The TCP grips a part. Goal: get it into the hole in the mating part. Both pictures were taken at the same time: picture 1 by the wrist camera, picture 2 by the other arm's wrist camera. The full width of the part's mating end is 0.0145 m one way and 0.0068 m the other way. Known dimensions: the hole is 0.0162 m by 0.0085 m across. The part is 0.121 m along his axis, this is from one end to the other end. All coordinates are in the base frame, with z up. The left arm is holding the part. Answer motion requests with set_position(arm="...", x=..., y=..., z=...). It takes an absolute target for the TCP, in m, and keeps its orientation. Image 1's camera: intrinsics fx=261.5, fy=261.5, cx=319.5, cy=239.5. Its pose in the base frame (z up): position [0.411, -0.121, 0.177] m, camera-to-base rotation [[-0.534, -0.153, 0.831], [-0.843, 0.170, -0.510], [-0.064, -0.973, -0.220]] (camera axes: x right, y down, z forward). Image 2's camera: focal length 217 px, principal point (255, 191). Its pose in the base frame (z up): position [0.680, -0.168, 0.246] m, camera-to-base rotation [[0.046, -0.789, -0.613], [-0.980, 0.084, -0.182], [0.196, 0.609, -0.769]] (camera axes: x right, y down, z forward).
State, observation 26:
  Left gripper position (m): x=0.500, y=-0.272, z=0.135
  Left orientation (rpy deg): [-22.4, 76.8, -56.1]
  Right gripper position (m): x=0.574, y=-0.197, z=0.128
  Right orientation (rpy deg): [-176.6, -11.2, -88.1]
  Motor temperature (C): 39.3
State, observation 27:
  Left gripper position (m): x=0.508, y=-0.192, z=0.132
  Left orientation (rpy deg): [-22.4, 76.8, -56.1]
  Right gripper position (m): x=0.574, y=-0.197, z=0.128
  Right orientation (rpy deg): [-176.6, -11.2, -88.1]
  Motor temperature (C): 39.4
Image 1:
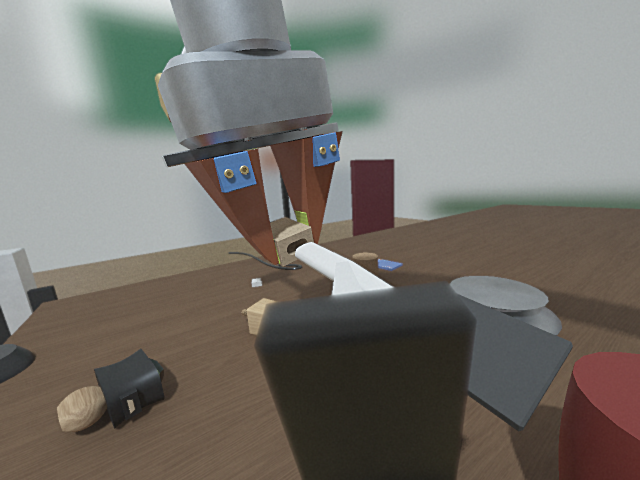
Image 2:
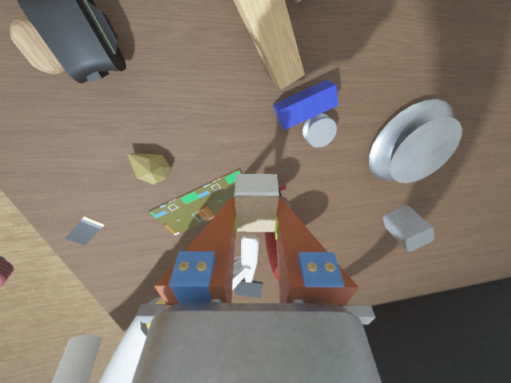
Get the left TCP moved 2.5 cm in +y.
set_position(arm="left", x=0.508, y=-0.167, z=0.132)

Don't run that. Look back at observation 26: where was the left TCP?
x=0.500, y=-0.272, z=0.135

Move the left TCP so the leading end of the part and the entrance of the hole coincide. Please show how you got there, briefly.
Now at x=0.508, y=-0.192, z=0.132
Move by x=0.014, y=-0.004, z=-0.002
x: 0.508 + 0.014 = 0.522
y: -0.192 - 0.004 = -0.196
z: 0.132 - 0.002 = 0.130
Final answer: set_position(arm="left", x=0.522, y=-0.196, z=0.130)
